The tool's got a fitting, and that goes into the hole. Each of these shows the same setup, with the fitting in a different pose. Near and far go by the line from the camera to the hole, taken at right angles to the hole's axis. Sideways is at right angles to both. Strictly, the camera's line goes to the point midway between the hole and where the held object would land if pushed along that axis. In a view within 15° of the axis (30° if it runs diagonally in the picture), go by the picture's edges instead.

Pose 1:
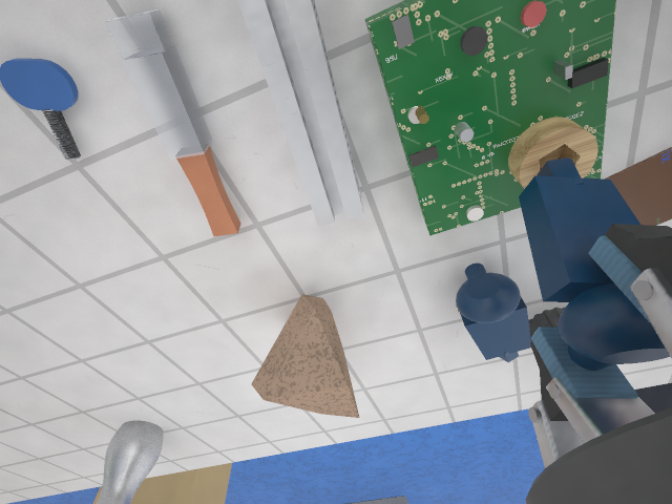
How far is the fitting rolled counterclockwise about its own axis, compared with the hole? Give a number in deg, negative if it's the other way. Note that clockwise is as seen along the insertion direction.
-26
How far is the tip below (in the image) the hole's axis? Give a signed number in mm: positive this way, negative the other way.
1.7
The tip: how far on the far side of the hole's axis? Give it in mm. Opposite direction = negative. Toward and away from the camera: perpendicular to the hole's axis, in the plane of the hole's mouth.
-1.2
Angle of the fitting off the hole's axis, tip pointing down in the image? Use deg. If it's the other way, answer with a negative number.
-16
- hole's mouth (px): (557, 164)

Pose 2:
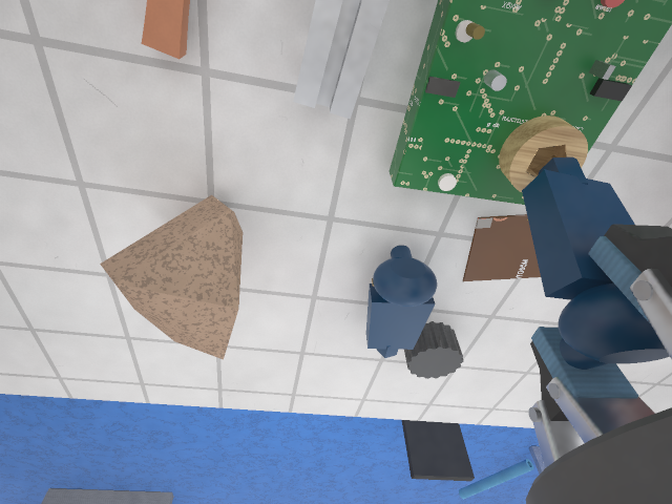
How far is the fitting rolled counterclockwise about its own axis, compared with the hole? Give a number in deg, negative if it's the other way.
-4
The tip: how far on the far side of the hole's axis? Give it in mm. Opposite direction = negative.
2.2
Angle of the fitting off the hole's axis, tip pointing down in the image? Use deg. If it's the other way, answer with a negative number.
-17
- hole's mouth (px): (548, 162)

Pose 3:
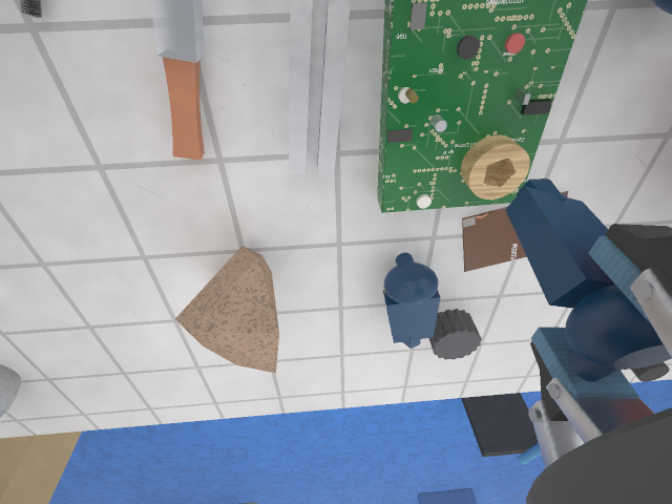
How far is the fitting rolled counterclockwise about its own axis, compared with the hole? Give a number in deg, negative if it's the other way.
-20
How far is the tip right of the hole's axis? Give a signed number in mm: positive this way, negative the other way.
4.9
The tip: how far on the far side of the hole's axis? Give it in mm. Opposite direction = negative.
-3.8
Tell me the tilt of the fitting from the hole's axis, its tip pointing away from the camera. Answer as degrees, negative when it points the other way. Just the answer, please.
-7
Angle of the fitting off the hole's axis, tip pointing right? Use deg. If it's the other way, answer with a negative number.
7
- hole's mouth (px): (499, 173)

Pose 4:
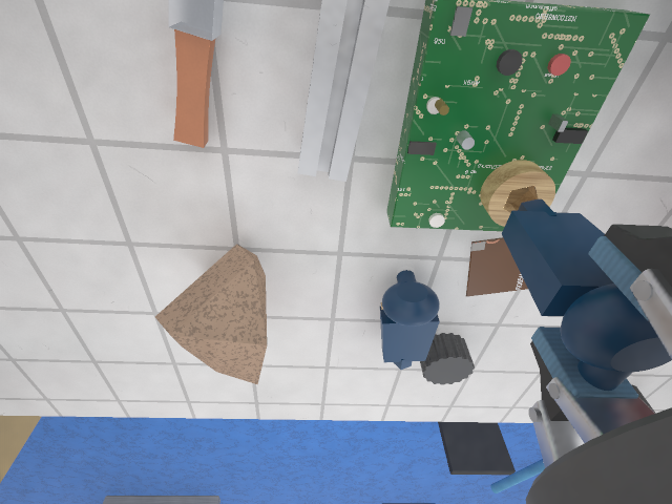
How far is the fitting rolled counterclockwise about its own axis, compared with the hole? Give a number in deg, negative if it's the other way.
0
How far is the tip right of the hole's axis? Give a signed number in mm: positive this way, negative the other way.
0.0
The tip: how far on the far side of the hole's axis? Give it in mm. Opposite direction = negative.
0.0
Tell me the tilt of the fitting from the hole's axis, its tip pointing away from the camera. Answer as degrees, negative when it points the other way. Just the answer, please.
0
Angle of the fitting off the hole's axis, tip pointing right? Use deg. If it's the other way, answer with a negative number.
0
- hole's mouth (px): (521, 201)

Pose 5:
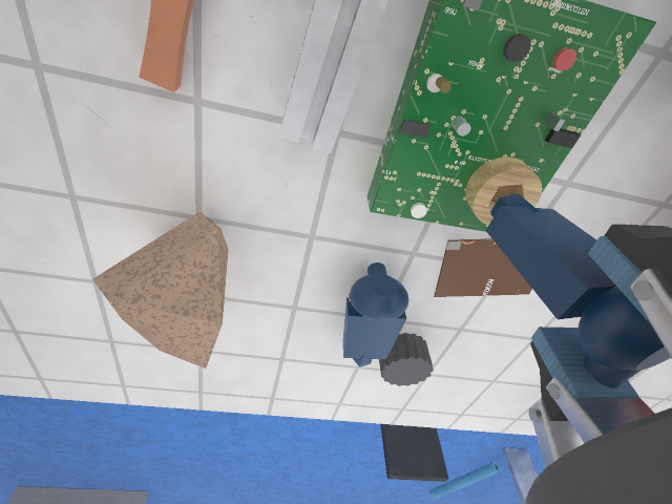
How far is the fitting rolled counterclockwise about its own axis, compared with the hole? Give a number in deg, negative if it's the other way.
-2
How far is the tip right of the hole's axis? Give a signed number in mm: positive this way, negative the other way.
-2.3
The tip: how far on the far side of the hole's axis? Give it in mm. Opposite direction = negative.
-3.4
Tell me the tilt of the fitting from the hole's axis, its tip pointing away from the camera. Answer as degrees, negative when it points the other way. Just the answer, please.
-13
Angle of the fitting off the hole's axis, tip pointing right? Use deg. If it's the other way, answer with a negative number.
-8
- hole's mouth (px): (507, 199)

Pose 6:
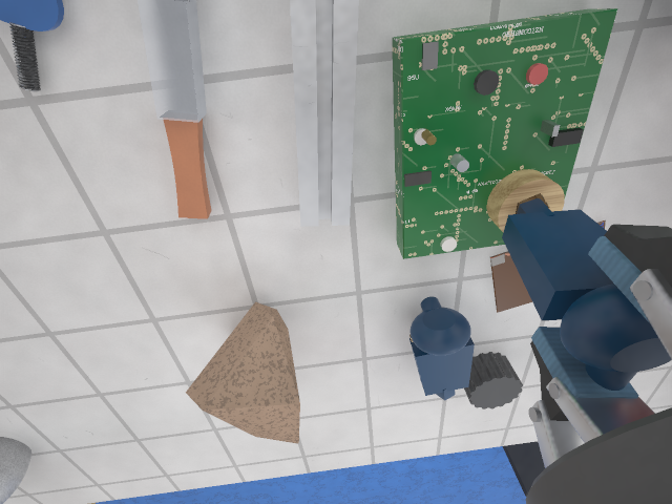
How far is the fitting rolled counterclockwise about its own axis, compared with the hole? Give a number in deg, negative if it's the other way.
-2
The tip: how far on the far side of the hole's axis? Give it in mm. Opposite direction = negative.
-1.5
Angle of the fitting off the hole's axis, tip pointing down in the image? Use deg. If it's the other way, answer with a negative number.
-6
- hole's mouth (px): (531, 210)

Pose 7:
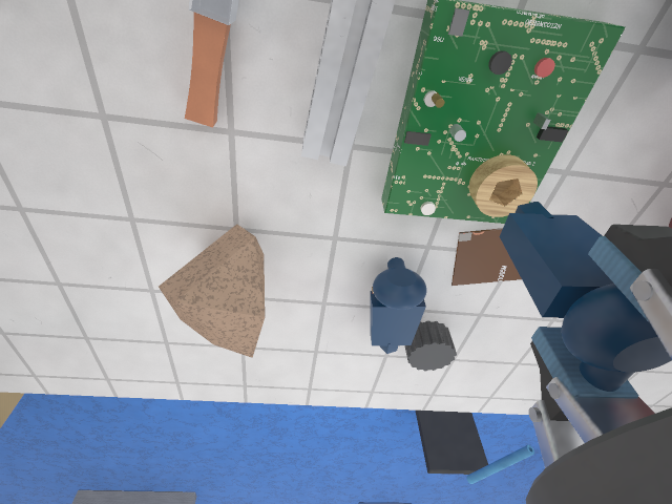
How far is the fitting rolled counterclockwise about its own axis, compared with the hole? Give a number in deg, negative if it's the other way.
3
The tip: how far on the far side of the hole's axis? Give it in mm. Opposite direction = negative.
-2.4
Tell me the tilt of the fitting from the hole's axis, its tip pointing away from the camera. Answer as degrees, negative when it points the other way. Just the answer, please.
0
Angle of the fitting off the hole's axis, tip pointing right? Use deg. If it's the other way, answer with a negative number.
-2
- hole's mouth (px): (506, 192)

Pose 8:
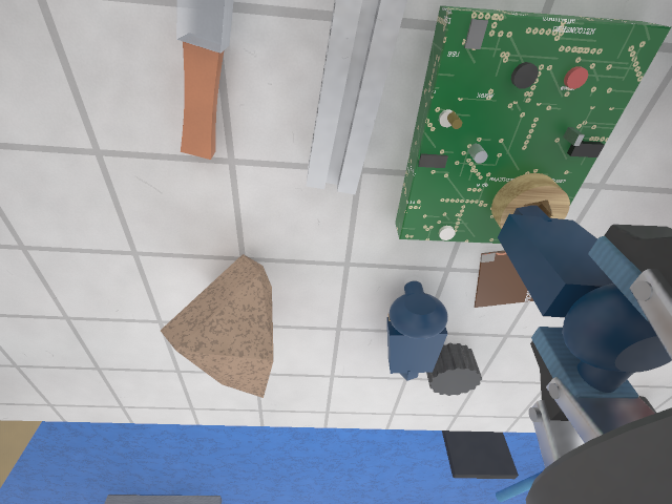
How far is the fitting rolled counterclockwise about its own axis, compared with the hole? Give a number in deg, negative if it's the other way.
-4
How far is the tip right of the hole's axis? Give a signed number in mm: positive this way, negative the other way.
-3.5
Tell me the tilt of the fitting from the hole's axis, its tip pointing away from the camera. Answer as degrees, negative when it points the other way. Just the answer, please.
0
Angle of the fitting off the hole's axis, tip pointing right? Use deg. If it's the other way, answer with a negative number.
-4
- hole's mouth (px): (534, 215)
